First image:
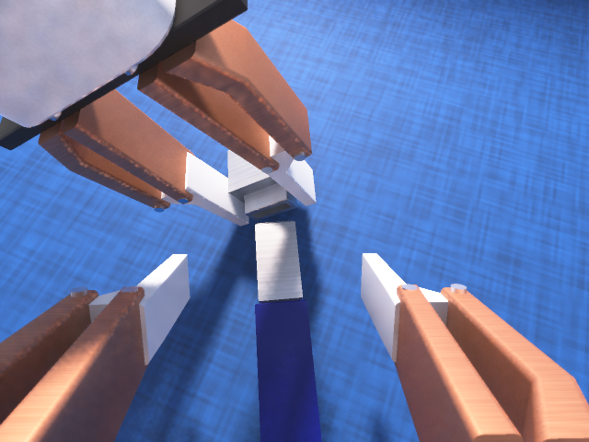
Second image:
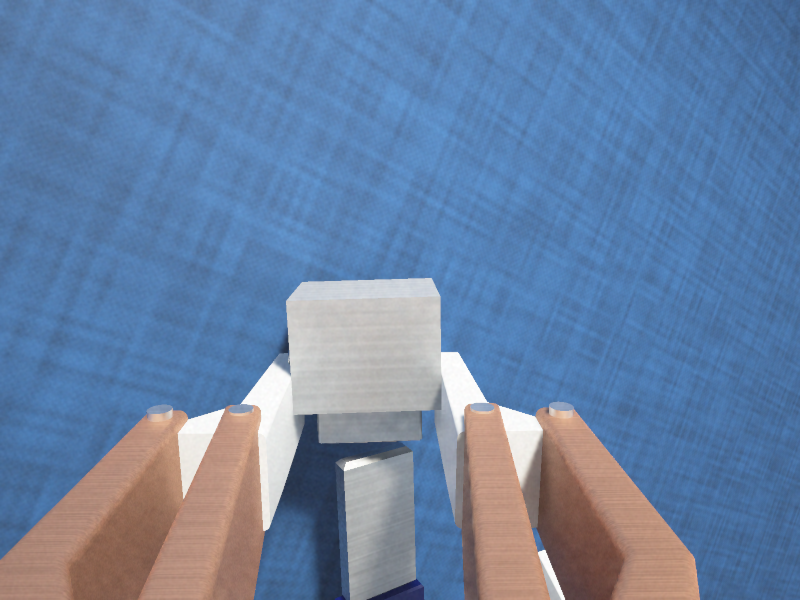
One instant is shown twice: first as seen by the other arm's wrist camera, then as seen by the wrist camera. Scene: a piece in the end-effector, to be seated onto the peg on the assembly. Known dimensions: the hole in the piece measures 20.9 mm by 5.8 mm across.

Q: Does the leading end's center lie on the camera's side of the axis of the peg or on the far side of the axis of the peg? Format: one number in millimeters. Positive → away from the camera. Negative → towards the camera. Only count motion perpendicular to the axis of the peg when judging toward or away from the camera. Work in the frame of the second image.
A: -2.1

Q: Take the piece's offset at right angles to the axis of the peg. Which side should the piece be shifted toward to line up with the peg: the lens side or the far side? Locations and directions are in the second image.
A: the far side

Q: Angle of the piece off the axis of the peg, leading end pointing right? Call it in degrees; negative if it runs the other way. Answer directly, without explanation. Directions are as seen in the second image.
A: 0

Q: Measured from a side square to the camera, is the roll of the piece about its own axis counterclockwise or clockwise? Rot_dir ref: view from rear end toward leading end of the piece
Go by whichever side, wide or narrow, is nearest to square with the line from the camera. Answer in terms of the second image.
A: Clockwise

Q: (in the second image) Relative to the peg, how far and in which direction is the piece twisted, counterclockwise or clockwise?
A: It's twisted 28° clockwise.

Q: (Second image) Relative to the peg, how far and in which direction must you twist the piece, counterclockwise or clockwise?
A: Twist it 28° counterclockwise.

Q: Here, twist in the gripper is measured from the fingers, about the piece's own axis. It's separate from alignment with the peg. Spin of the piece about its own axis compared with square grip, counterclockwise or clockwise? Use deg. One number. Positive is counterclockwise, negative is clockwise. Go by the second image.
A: 0
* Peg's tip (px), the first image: (275, 222)
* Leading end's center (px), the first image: (271, 210)
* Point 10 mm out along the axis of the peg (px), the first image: (273, 205)
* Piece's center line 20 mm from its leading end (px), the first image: (268, 178)
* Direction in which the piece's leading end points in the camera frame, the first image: [0.09, 0.89, -0.44]
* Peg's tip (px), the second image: (374, 452)
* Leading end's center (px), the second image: (370, 433)
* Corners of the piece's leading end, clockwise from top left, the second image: (322, 426), (420, 422), (422, 440), (318, 444)
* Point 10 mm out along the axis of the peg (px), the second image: (373, 416)
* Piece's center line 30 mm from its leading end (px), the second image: (366, 321)
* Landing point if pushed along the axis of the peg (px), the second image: (371, 455)
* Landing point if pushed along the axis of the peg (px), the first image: (271, 221)

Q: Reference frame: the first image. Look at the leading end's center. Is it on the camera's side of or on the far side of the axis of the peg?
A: Camera's side
